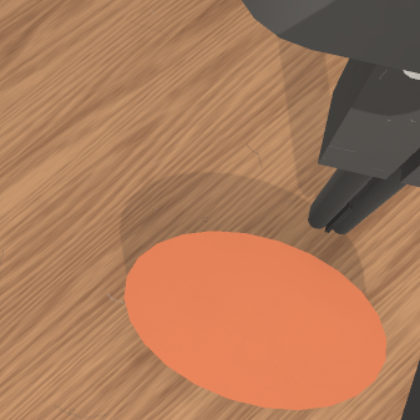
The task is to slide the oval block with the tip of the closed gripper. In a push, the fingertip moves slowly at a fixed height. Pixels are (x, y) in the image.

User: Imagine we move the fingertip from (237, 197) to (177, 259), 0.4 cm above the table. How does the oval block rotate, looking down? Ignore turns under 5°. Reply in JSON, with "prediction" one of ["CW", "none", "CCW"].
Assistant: {"prediction": "CCW"}
